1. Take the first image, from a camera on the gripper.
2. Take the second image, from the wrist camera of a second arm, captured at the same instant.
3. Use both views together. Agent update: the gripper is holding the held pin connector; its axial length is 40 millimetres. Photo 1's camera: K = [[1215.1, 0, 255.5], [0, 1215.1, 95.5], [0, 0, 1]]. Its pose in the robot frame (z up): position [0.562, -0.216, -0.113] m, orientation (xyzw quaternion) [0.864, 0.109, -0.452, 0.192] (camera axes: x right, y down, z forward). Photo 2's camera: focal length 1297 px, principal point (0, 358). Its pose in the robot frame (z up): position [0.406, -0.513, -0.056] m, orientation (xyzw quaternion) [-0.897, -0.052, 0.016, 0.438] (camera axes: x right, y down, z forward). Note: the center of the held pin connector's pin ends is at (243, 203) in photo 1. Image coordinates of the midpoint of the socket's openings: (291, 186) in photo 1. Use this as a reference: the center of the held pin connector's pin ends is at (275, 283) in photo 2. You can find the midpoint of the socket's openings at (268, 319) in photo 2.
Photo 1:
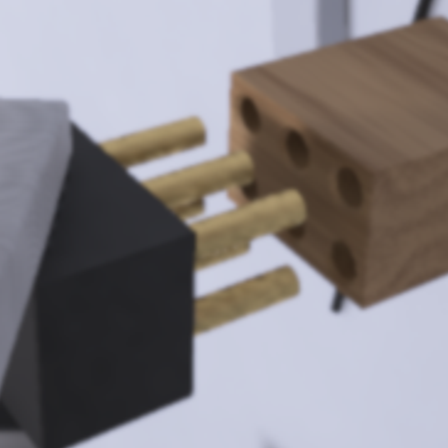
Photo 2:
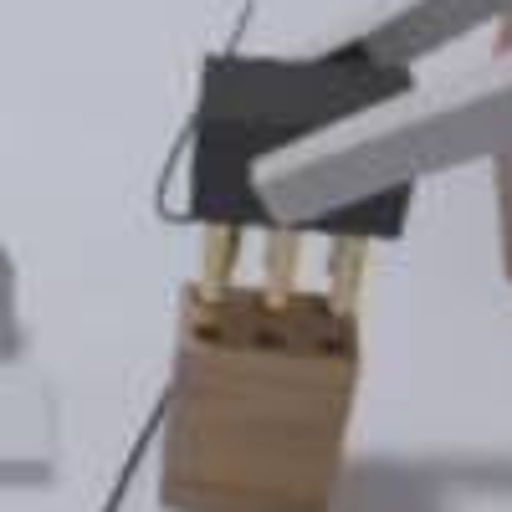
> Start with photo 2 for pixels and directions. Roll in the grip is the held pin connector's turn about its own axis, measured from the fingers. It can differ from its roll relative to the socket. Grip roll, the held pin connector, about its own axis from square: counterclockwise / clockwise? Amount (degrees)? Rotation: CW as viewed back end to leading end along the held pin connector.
0°
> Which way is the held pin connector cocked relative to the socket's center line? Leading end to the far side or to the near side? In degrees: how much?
0°
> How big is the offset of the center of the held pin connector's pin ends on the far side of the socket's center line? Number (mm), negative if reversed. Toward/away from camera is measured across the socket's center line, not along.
0
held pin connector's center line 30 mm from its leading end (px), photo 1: (50, 268)
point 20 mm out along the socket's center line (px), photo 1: (173, 226)
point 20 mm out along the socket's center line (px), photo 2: (284, 232)
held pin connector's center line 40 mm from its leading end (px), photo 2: (309, 92)
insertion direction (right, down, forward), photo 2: [-0.02, 0.79, 0.62]
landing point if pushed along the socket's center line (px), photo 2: (268, 319)
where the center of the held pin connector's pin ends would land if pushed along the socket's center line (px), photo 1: (291, 186)
